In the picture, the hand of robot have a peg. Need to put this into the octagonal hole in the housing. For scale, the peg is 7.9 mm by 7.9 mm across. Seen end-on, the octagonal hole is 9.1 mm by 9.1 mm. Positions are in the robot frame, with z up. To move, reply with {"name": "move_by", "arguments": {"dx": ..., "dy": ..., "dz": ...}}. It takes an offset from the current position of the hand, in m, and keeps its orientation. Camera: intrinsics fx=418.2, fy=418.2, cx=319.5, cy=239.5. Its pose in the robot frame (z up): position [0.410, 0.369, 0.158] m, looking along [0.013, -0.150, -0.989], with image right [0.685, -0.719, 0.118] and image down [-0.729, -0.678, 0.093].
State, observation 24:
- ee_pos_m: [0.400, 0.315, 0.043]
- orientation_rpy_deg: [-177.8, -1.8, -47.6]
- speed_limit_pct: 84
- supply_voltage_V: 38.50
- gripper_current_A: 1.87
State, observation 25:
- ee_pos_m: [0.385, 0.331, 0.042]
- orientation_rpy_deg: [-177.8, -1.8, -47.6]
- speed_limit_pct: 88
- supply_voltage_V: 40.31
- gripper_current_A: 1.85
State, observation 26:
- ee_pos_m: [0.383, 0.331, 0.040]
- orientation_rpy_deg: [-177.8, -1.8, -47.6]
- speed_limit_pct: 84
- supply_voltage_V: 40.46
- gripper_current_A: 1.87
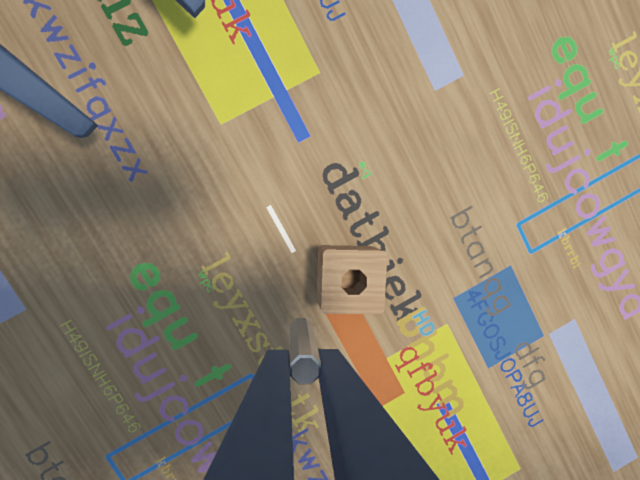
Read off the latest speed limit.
84%
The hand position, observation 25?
[0.385, 0.331, 0.042]
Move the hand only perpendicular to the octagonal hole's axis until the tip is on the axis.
{"name": "move_by", "arguments": {"dx": 0.024, "dy": -0.004, "dz": 0.000}}
